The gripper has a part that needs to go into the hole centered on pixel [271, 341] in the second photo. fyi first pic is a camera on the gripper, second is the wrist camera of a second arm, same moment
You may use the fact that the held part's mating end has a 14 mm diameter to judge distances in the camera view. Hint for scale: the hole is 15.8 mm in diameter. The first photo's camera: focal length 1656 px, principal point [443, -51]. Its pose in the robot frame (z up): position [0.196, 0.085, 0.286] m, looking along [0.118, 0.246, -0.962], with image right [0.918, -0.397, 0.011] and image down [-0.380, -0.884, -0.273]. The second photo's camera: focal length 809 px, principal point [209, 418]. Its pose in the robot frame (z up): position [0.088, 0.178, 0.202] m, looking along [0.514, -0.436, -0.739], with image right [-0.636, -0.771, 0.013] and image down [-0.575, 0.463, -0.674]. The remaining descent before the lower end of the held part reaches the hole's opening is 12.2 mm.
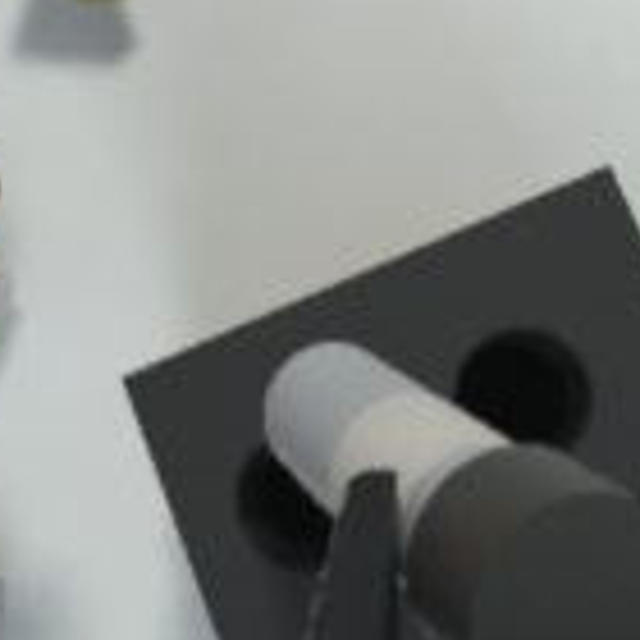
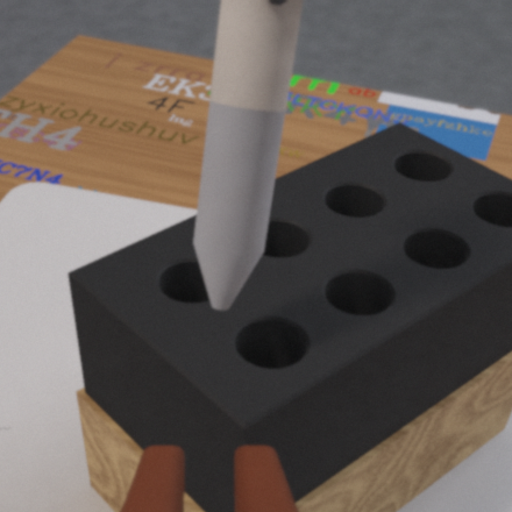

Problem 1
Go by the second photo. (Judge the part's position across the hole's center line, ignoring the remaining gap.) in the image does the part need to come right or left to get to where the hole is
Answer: right
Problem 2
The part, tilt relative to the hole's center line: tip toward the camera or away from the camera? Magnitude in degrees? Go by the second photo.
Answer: Toward, 21 deg
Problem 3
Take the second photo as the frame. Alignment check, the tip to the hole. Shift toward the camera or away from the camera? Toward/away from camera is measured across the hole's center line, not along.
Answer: Away
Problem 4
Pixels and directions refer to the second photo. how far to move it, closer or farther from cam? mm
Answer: farther, 4.1 mm
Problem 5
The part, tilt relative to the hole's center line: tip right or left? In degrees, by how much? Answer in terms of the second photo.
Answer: Left, 5 deg
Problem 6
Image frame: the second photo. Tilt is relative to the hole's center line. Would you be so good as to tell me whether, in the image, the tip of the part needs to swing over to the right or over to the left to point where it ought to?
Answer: It needs to swing 5° over to the right.
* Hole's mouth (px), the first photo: [305, 495]
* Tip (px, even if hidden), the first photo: [300, 387]
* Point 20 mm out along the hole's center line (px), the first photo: [292, 503]
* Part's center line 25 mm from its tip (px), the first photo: [363, 437]
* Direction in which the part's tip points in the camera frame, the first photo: [-0.32, 0.05, 0.94]
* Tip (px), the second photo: [220, 307]
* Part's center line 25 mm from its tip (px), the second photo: [237, 182]
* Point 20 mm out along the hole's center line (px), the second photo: [278, 266]
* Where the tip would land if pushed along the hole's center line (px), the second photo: [219, 351]
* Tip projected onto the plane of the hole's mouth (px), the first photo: [308, 389]
